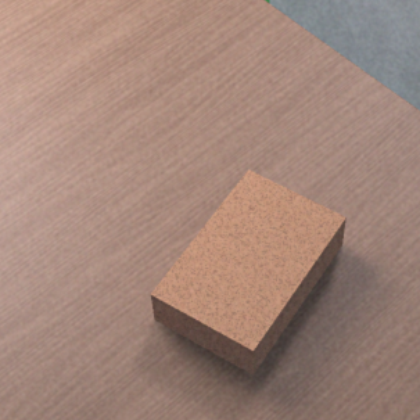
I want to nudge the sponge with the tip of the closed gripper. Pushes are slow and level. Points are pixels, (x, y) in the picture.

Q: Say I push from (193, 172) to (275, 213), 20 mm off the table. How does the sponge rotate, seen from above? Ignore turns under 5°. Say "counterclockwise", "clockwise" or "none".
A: clockwise
